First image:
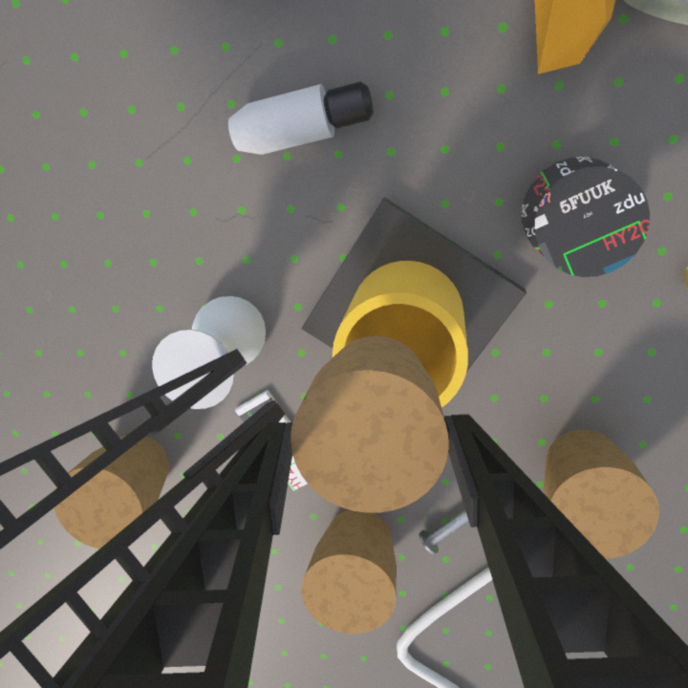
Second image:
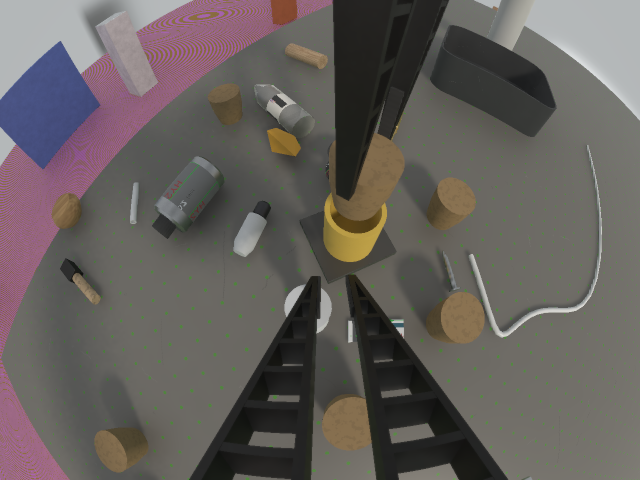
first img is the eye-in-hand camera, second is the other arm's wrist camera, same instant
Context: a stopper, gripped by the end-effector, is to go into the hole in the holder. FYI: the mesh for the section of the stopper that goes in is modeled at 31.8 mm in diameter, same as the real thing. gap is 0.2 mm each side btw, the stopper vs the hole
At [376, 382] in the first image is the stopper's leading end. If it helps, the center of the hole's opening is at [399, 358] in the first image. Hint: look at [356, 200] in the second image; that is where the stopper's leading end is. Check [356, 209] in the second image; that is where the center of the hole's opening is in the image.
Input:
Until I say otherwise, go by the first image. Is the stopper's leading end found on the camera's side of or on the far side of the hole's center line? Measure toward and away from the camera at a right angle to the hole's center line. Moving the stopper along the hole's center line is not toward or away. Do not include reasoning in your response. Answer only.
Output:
far side
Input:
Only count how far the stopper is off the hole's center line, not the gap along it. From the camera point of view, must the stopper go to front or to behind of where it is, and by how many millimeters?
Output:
To front, 1.3 mm
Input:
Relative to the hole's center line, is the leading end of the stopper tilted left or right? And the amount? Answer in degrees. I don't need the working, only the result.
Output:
left, 3°
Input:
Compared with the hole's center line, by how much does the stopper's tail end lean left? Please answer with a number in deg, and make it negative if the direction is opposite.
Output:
-3
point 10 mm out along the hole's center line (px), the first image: [397, 371]
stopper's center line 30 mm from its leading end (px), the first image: [370, 433]
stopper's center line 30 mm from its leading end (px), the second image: [365, 163]
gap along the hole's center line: 17.8 mm
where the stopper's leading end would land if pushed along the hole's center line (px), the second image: [352, 215]
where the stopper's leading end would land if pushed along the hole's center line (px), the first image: [381, 359]
